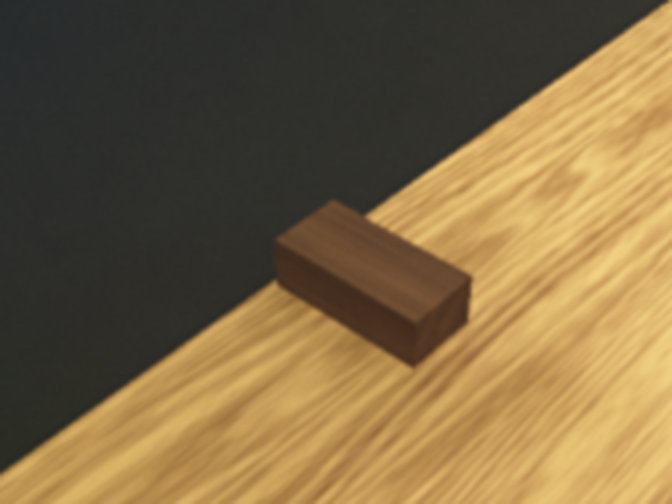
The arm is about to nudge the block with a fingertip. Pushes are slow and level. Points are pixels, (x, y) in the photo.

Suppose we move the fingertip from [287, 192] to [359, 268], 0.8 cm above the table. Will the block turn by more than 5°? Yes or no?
No
